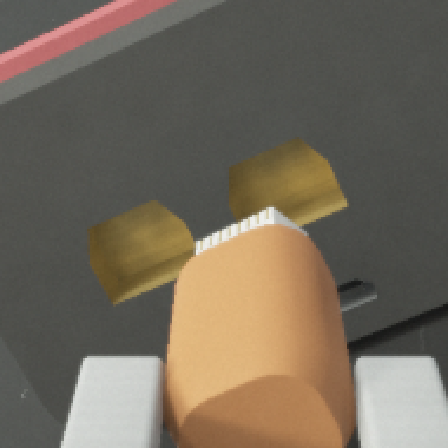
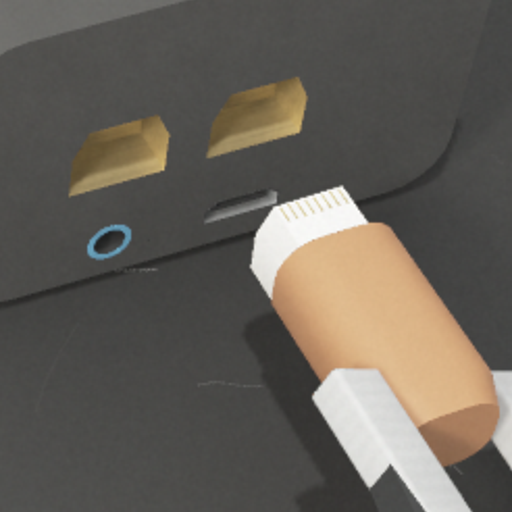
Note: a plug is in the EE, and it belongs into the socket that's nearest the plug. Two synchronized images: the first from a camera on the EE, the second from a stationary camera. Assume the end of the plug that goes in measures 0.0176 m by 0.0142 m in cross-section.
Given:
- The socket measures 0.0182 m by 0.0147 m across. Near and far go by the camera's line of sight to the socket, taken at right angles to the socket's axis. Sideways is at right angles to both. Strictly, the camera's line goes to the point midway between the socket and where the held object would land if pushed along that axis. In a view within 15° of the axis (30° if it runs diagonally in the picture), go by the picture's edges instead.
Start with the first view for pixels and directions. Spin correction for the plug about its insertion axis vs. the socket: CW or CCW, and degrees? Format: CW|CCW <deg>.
CW 2

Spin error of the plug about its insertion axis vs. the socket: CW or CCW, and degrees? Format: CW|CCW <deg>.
CCW 2

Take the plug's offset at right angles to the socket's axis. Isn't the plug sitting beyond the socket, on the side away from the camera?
Yes

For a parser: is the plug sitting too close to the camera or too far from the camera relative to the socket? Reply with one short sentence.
It is too far from the camera.
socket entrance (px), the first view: [281, 190]
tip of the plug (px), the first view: [256, 263]
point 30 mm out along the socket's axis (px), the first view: [287, 264]
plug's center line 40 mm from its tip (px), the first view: [259, 405]
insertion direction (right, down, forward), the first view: [0.00, -0.40, 0.92]
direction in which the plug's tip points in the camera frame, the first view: [0.00, -0.40, 0.92]
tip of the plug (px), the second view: [302, 224]
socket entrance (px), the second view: [258, 116]
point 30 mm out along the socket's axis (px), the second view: [340, 235]
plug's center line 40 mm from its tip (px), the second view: [421, 403]
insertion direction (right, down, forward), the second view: [-0.32, -0.72, 0.61]
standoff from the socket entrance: 26 mm
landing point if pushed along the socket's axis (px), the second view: [234, 121]
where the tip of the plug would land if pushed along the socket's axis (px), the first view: [254, 199]

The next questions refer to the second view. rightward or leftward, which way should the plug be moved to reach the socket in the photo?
rightward
